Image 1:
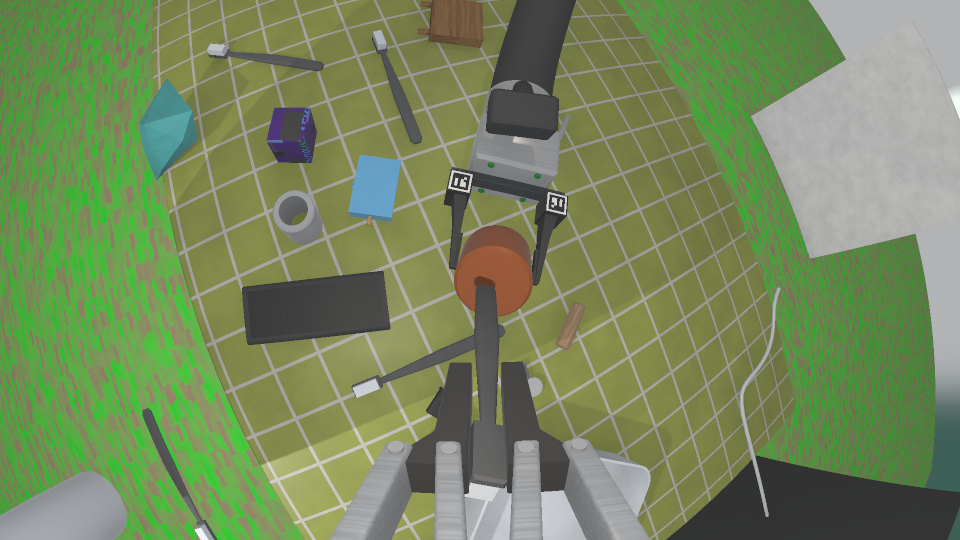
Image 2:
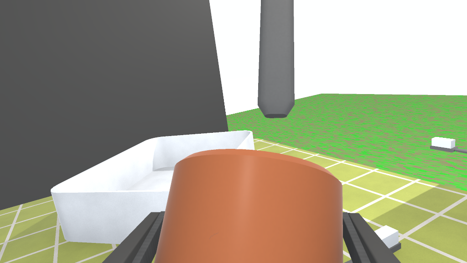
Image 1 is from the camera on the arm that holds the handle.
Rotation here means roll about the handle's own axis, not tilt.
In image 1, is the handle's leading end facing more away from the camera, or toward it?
away

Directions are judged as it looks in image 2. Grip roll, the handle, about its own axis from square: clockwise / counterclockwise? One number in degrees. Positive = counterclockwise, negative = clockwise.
+17.7

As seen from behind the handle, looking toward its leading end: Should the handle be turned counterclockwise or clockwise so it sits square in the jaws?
counterclockwise
